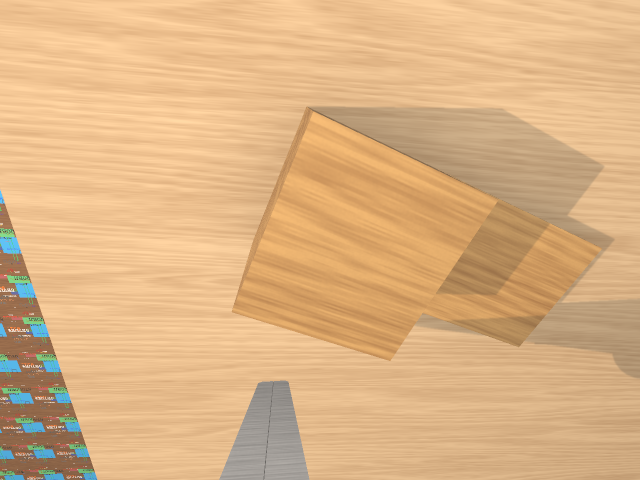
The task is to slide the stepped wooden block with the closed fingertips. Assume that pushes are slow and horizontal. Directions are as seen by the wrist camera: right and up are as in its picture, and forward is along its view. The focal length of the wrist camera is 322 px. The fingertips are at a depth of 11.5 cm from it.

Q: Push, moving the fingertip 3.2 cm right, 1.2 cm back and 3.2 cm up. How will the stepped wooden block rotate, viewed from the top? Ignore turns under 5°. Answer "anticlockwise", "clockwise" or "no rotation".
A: no rotation
